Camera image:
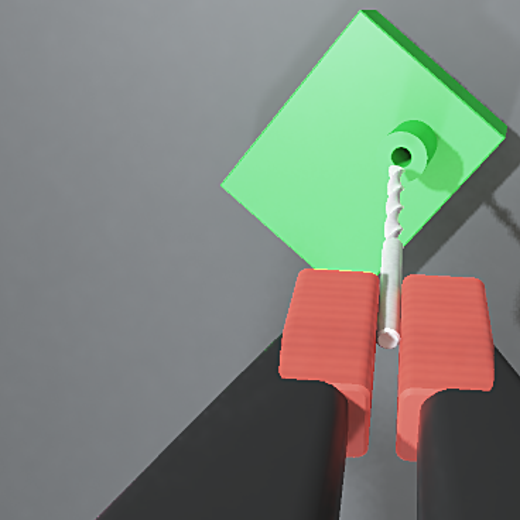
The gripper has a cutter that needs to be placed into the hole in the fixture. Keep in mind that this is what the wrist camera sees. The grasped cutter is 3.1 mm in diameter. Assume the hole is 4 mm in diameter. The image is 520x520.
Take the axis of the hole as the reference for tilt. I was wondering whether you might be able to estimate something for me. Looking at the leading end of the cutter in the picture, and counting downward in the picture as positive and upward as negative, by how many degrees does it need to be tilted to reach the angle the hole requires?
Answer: +12°

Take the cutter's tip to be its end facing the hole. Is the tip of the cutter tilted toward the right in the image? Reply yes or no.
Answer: no

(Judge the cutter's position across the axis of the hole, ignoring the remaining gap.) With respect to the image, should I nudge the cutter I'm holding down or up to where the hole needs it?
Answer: up
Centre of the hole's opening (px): (401, 157)
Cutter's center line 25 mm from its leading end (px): (393, 232)
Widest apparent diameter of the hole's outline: 21 px
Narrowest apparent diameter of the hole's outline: 20 px
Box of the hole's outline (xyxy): [391, 147, 411, 167]
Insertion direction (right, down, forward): [0.19, -0.22, 0.96]
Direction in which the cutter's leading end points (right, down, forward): [0.05, -0.42, 0.91]
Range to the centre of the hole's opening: 14.5 cm

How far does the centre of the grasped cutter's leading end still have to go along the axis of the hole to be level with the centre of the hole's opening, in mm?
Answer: Unclear from nearly end-on: about 0 to 8 mm. A side view would settle it.
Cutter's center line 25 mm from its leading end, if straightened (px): (370, 201)
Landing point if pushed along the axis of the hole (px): (401, 164)
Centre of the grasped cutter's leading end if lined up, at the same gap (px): (396, 162)
